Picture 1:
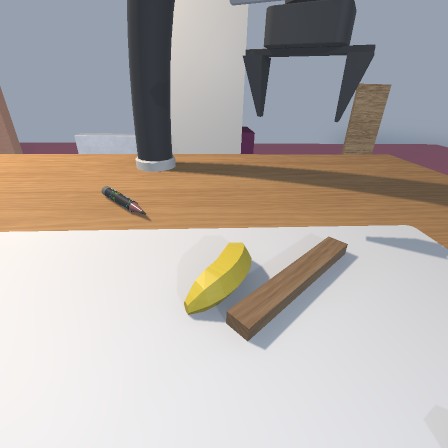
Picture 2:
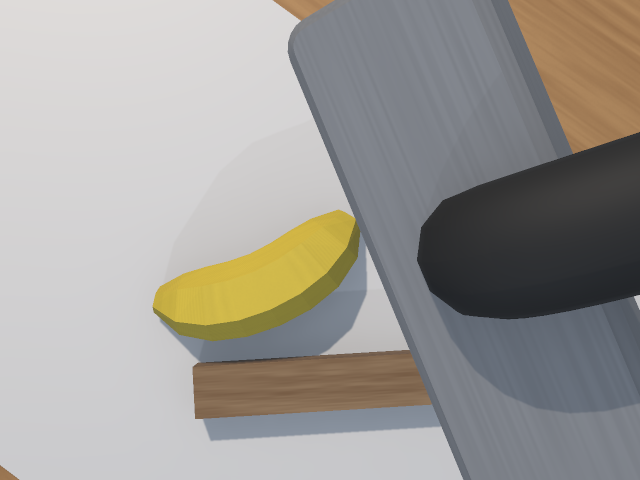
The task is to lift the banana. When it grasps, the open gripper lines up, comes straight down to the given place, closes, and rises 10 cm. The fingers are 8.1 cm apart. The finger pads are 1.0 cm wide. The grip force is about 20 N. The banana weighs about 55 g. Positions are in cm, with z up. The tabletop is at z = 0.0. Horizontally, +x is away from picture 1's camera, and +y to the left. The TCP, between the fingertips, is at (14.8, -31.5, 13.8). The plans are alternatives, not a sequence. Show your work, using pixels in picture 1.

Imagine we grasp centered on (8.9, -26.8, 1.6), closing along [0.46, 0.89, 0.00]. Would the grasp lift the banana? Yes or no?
Open fingertips: (220, 230) and (287, 249)
Their height above the table: 1.6 cm
Way in: clear.
Between the pads: nothing. They close 1.3 cm to the side of it.
Answer: No

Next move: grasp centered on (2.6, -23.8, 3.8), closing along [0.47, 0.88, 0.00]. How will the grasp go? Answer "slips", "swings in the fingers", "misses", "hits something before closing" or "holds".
Open fingertips: (187, 242) and (270, 268)
Their height above the table: 3.8 cm
Way in: clear.
Between the pads: nothing. They close 0.8 cm short of it.
Answer: misses
